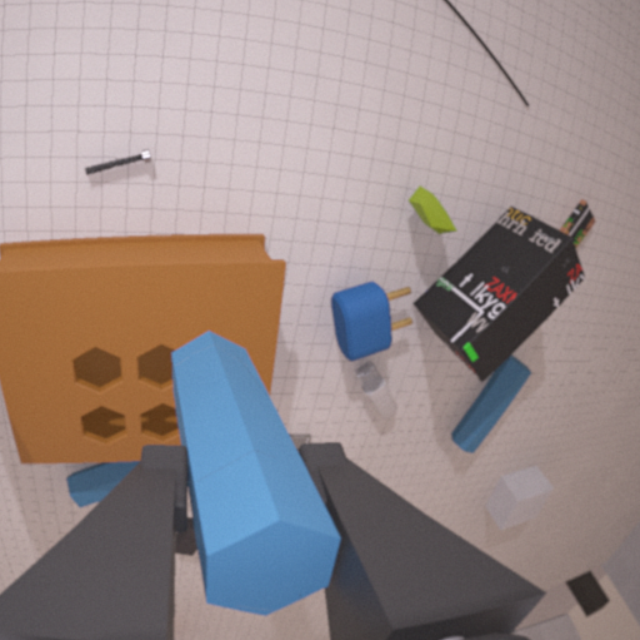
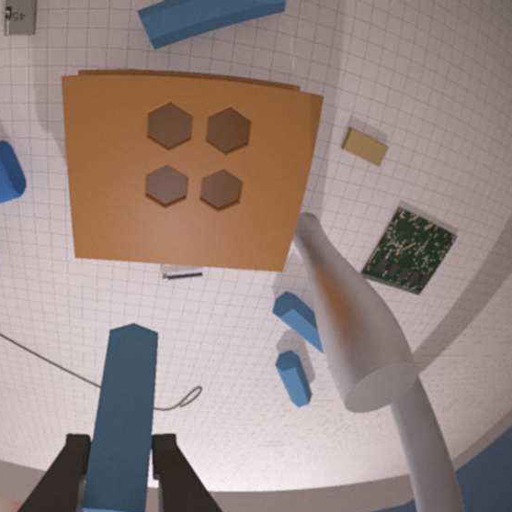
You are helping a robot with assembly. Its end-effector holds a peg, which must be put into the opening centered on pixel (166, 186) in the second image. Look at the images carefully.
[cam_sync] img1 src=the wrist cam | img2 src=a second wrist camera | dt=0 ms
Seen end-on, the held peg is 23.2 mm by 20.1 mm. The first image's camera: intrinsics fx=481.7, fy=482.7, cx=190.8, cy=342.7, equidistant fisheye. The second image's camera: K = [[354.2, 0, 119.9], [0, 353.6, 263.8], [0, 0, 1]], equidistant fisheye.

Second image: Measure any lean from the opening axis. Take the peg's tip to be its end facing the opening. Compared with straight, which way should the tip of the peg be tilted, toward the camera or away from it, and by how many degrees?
Away from the camera, 8.2°

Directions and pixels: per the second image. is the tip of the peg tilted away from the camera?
no

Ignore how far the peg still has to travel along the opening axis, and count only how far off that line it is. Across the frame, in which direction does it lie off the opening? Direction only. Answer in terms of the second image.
left

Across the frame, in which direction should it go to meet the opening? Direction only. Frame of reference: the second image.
right

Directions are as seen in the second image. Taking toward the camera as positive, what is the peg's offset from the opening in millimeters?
-41.7 mm

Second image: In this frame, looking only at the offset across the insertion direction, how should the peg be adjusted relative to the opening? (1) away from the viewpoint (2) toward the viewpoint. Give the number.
2

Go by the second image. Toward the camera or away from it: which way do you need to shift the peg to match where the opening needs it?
Toward
